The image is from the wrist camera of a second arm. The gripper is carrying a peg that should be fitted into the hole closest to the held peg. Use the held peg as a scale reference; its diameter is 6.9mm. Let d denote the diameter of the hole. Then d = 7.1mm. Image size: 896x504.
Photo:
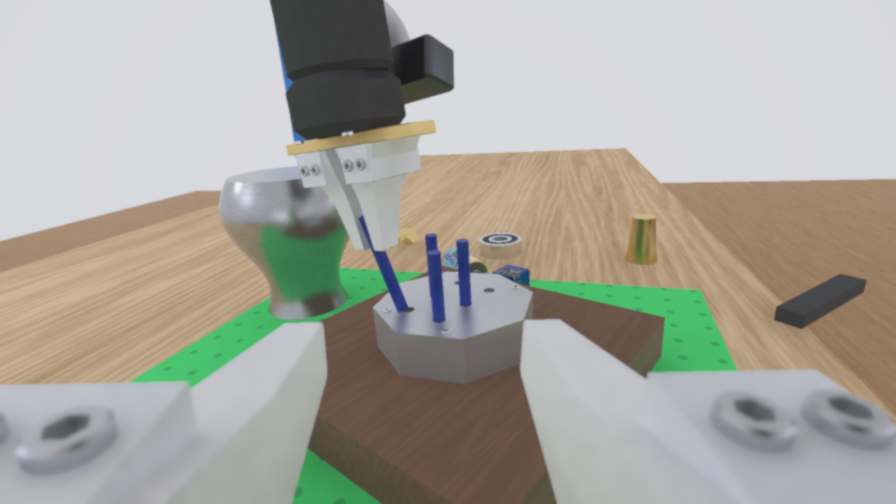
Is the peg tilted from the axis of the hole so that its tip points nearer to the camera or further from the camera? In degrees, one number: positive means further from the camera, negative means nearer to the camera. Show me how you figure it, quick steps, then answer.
Tip at (402, 308)
30 mm back along its center line: (383, 262)
If it were straight, that would be at (397, 258)
The difference has a component of 0.4 px nearer to the camera
At about 0.59 px/mm, that's 0.4 / 0.59 = 0.7 mm
Its back end leans asin(0.7 / 30) = 1° that way, so its tip points further from the camera
=> 1
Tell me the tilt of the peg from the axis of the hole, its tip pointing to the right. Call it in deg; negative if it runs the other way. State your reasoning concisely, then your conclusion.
Tip at (402, 308)
30 mm back along its center line: (383, 262)
If it were straight, that would be at (397, 258)
The difference has a component of 14.3 px to the left
At about 1.87 px/mm, that's 14.3 / 1.87 = 7.6 mm
Its back end leans asin(7.6 / 30) = 15° that way, so its tip points to the right
=> 15
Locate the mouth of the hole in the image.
(408, 309)
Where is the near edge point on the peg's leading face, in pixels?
(402, 311)
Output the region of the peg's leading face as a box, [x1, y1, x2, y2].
[396, 305, 408, 312]
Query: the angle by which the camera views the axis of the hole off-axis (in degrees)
65°
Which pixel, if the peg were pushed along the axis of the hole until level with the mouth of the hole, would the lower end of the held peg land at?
(402, 310)
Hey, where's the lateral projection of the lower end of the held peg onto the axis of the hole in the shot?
(408, 307)
